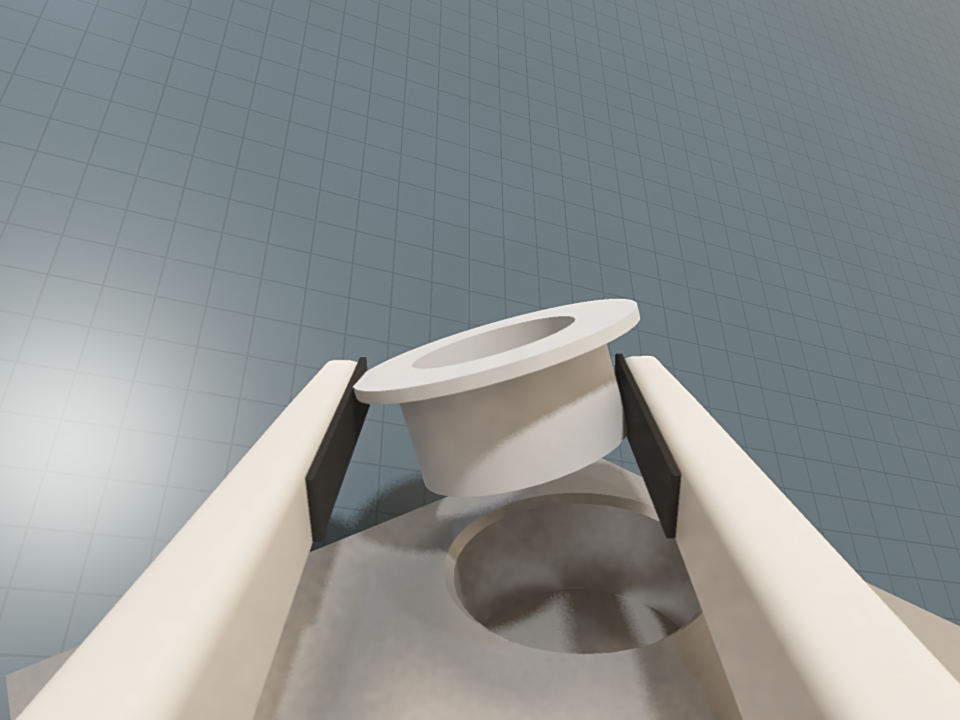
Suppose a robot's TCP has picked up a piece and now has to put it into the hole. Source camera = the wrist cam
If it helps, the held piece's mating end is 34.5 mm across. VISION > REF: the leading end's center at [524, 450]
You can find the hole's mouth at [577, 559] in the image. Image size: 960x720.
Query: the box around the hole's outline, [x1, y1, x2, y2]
[453, 496, 707, 646]
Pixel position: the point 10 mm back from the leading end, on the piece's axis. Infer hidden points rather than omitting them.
[508, 393]
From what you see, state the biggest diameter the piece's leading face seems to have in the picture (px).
211 px
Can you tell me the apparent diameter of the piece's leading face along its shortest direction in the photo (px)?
63 px
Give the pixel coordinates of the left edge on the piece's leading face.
[425, 475]
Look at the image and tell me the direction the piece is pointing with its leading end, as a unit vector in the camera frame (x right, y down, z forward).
[0.28, 0.95, 0.16]
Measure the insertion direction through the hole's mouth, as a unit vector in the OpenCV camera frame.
[0.07, 0.95, 0.32]
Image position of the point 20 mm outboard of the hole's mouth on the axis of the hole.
[573, 440]
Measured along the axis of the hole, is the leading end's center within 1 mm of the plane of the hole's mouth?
No
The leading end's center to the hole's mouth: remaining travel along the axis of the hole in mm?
12.4 mm
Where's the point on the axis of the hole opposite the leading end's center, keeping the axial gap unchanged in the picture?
[574, 487]
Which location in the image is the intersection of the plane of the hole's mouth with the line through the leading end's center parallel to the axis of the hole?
[528, 516]
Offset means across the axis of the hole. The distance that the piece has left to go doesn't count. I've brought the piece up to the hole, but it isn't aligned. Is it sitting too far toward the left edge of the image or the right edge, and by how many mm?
The left edge, 7.5 mm
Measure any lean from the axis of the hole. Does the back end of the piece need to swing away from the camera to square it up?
No
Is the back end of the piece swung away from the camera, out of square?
Yes
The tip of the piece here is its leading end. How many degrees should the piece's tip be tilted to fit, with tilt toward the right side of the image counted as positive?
-12.8°
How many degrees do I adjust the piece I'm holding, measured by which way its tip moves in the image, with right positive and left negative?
-12.8°
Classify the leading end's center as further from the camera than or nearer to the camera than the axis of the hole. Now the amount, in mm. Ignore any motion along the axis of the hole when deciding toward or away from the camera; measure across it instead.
Further, 12.7 mm
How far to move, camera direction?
12.7 mm toward the camera.
